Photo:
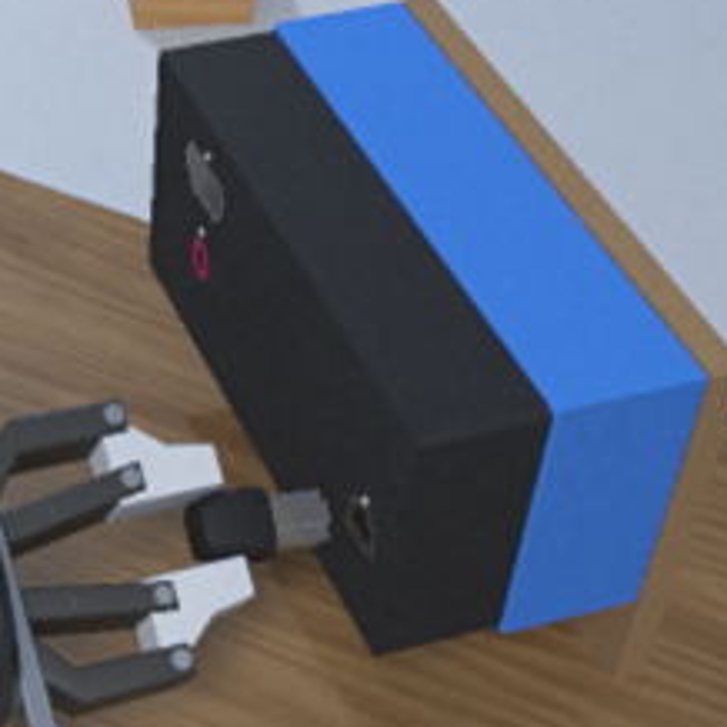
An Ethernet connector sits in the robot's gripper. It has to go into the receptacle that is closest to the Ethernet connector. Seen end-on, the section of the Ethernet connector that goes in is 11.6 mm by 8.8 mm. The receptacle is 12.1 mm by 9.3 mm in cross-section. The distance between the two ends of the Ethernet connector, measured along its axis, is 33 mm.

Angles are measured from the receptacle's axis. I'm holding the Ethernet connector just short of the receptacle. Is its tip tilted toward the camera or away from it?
Away from the camera.
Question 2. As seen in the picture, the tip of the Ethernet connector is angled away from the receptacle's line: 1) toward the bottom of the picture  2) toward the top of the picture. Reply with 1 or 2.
1
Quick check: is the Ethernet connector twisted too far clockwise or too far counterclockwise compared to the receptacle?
clockwise
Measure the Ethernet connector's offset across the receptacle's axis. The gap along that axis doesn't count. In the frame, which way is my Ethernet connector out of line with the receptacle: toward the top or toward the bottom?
top
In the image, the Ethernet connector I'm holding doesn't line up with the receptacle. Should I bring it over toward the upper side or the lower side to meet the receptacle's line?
lower
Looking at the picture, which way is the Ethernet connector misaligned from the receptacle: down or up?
Up
